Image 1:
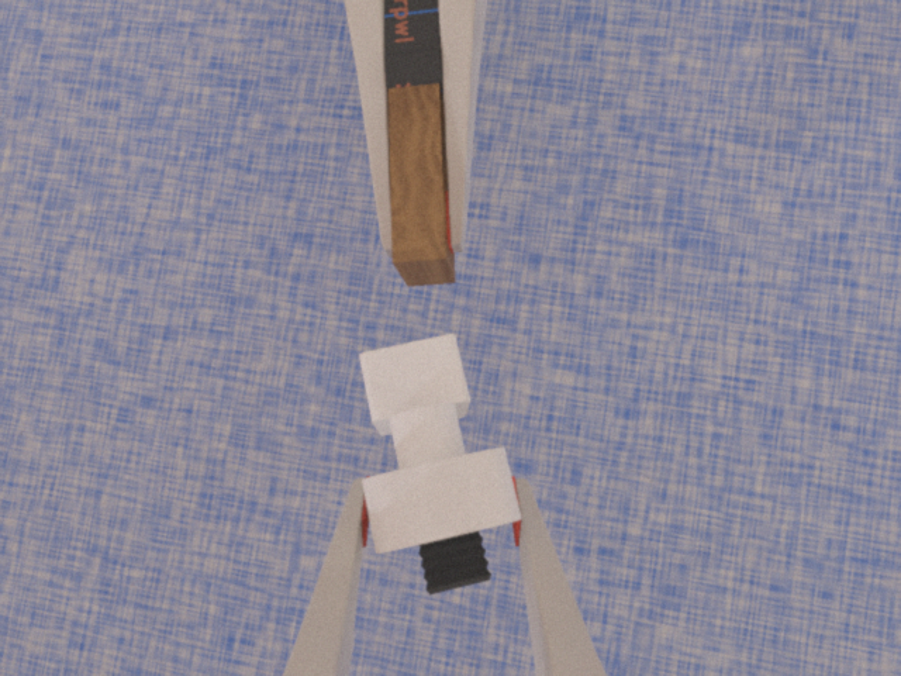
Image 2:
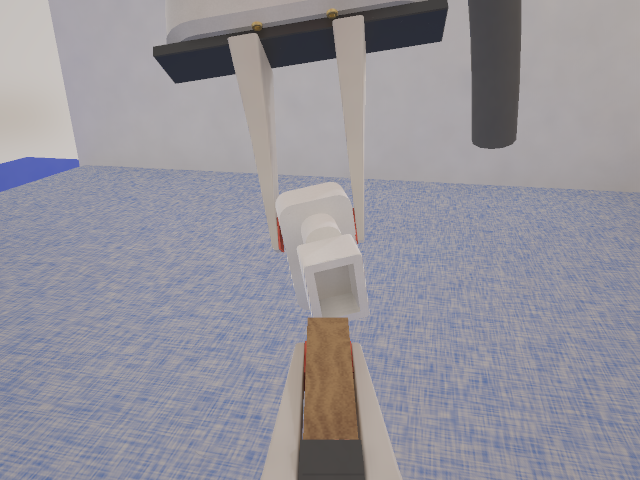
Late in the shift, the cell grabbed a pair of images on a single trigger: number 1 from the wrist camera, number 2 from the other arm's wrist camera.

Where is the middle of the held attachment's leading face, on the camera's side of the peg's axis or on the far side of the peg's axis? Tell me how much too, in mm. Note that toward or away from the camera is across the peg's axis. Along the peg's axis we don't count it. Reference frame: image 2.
camera's side, 4.3 mm

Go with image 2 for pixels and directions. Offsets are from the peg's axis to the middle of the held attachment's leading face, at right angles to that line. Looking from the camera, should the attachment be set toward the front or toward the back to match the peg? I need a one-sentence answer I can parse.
It should be set toward the back.

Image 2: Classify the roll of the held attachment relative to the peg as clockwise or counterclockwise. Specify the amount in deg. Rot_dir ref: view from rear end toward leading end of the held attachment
clockwise, 9°

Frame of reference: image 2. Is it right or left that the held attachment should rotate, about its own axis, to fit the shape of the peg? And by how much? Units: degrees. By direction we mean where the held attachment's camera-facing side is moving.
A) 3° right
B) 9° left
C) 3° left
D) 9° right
D

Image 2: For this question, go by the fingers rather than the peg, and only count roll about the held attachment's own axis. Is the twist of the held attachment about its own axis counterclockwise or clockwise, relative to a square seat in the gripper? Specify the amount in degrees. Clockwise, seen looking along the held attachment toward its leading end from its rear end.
0°

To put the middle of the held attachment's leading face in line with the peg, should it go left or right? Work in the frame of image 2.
left

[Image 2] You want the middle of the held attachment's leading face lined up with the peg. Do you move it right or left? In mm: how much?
left, 4.3 mm

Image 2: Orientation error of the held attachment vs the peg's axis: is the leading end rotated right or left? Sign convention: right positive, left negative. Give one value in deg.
+11

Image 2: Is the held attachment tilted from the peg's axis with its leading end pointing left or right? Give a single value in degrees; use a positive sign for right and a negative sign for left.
+11

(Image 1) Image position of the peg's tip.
(425, 273)

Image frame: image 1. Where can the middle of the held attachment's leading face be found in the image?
(408, 357)

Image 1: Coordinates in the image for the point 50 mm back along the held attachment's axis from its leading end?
(454, 567)

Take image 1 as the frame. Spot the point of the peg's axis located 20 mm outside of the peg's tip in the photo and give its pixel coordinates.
(428, 349)

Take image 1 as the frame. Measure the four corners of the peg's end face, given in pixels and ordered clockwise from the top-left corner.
(392, 262), (445, 258), (455, 283), (407, 286)

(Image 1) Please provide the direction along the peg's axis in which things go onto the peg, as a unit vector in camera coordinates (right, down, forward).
[-0.04, -0.98, 0.21]

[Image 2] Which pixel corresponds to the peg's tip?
(327, 342)

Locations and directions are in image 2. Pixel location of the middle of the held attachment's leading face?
(337, 292)

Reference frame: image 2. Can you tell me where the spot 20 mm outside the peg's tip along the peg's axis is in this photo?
(326, 306)

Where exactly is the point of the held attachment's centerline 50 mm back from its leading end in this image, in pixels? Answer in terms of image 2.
(314, 231)

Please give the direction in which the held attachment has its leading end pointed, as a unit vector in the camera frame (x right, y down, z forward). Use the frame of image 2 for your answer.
[0.19, 0.47, -0.86]

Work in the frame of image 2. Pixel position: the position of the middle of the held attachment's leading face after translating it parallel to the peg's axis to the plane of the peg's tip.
(340, 331)

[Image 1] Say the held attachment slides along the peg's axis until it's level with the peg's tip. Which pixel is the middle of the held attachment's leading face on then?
(406, 269)

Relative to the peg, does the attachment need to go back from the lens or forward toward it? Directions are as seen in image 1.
Back from the lens, 3.7 mm.

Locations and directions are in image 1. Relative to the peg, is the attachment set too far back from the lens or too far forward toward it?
Too far forward toward the lens, 3.7 mm.
